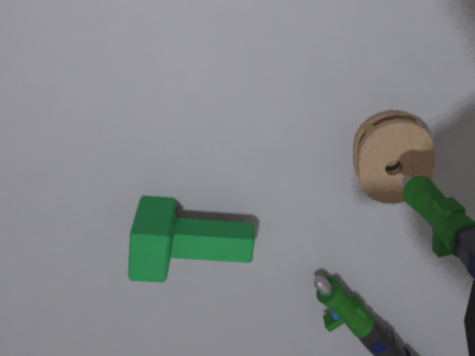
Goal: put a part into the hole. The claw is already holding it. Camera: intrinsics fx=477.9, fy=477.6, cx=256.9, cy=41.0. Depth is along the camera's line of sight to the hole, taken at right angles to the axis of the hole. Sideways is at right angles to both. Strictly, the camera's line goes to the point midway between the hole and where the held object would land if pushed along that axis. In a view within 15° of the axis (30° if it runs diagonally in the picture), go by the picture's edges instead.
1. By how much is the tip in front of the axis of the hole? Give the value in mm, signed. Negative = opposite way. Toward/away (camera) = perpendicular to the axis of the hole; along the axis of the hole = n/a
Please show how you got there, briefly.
Tip at [407, 180], hole at [393, 168]
Gap along the axis ≈ 11.9 mm
Pushed straight in, it lands at [395, 159]
Its miss has a component of 7.2 px toward the viewer
Scale that way ≈ 2.46 px/mm
Offset = 7.2 / 2.46 = 2.9 mm
Final answer: 2.9
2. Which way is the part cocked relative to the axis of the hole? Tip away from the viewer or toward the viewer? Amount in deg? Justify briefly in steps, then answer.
Tip at [407, 180]
30 mm back along its center line: [466, 239]
If it were straight, that would be at [447, 250]
The difference has a component of 0.3 px toward the viewer
At about 3.01 px/mm, that's 0.3 / 3.01 = 0.1 mm
Its back end leans asin(0.1 / 30) = 0° that way
Final answer: 0 degrees
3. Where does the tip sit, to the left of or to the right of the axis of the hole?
right
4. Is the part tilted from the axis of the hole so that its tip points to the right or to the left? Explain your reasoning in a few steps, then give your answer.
Tip at [407, 180]
30 mm back along its center line: [466, 239]
If it were straight, that would be at [447, 250]
The difference has a component of 22.2 px to the right
At about 3.96 px/mm, that's 22.2 / 3.96 = 5.6 mm
Its back end leans asin(5.6 / 30) = 11° that way, so its tip points to the left
Final answer: left
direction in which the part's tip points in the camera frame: [-0.21, -0.23, 0.95]
